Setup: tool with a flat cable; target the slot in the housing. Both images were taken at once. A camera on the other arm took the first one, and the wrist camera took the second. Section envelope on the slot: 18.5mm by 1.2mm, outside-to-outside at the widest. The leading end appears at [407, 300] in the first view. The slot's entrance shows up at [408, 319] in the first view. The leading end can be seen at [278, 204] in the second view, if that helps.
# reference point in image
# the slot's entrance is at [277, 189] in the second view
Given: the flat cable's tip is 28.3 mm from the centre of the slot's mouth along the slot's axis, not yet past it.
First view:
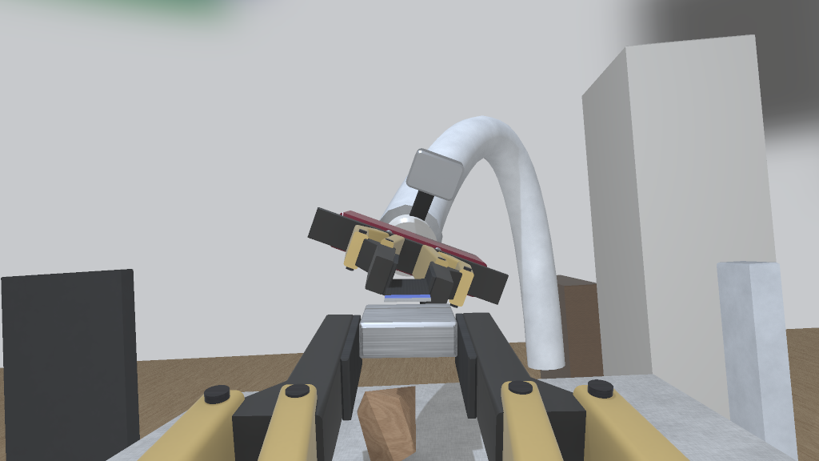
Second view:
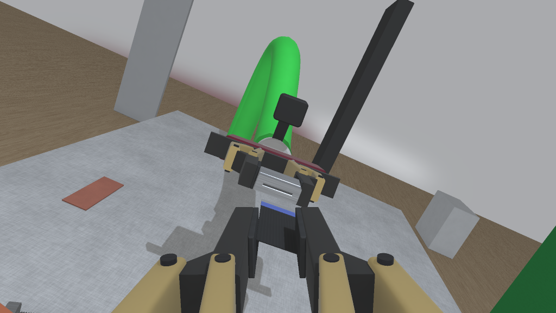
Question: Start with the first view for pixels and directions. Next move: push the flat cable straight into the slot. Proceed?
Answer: Yes. It's lined up and straight, so slide it straight in.
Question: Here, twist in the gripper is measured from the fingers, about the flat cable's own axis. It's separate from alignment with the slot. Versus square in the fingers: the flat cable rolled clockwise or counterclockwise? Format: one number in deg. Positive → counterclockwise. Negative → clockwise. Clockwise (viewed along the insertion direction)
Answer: -20
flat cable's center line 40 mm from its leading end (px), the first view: [407, 282]
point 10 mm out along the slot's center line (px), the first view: [408, 312]
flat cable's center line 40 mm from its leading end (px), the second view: [278, 237]
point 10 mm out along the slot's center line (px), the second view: [277, 194]
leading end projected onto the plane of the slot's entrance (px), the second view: [277, 189]
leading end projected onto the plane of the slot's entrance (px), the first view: [407, 319]
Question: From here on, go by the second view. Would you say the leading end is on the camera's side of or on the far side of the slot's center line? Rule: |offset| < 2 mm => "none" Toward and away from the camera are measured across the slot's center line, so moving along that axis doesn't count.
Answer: none
